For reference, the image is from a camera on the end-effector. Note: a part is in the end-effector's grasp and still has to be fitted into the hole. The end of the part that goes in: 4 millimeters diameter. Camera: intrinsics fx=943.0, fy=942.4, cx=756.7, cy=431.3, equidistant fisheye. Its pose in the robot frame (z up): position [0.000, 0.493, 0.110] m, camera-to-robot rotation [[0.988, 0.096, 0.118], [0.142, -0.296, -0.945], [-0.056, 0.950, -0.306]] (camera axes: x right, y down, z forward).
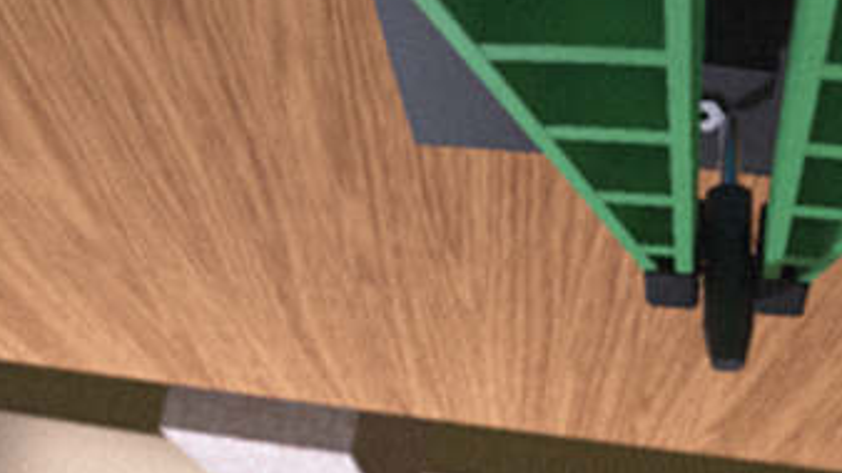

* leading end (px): x=730, y=120
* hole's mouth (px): x=698, y=115
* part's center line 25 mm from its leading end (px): x=728, y=227
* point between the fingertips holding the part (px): x=727, y=274
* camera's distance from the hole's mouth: 19.1 cm
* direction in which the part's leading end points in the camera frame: [-0.01, -0.95, 0.30]
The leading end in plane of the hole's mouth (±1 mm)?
yes
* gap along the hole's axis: 0.2 mm
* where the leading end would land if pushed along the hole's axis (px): x=730, y=119
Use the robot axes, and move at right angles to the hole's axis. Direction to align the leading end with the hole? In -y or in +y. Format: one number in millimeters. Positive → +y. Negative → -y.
0.0
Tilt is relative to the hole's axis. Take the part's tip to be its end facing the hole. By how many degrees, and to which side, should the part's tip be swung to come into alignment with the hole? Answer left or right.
3.5 degrees, right
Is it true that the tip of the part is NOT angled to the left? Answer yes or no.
no
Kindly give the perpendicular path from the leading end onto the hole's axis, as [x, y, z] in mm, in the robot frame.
[-6.4, 0.0, 0.0]
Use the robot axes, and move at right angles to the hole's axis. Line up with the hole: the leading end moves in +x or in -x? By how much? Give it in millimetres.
6.4 mm -x
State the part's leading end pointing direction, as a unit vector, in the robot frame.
[-0.06, -0.01, -1.00]
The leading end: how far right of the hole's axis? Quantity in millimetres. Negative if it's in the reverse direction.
6.4
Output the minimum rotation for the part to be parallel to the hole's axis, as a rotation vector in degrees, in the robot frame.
[0, -3, 0]
